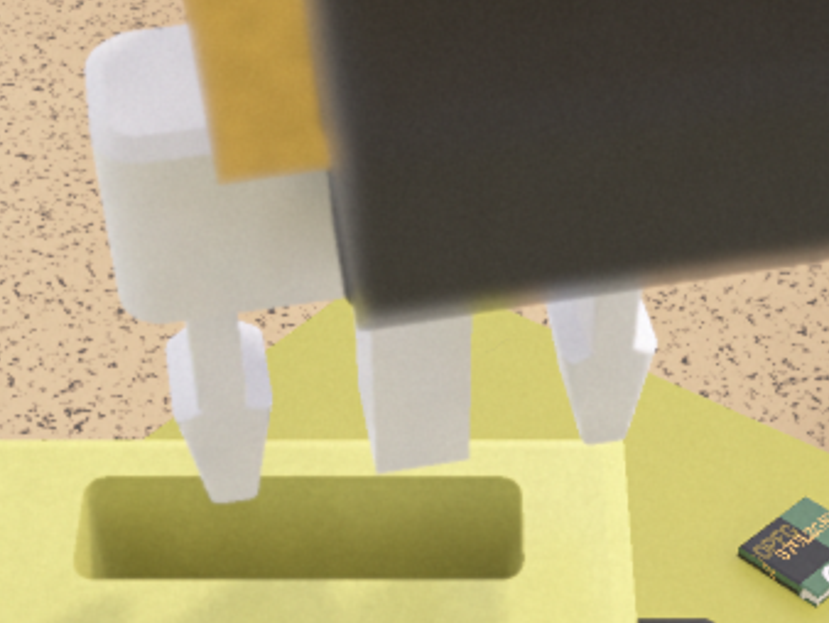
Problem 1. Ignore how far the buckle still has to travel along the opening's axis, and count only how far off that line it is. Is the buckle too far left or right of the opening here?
right
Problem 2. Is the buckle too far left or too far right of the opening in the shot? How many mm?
Right, 8.3 mm
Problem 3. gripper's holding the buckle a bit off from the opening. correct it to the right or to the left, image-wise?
to the left
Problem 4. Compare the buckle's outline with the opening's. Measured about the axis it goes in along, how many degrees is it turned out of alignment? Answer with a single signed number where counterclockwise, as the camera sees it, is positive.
+11 degrees
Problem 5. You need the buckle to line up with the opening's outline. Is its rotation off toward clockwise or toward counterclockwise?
It's off toward counterclockwise.
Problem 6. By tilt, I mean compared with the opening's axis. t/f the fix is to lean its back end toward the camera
true
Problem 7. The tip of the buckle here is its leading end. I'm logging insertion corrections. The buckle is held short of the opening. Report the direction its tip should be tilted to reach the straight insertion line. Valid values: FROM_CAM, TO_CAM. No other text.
FROM_CAM
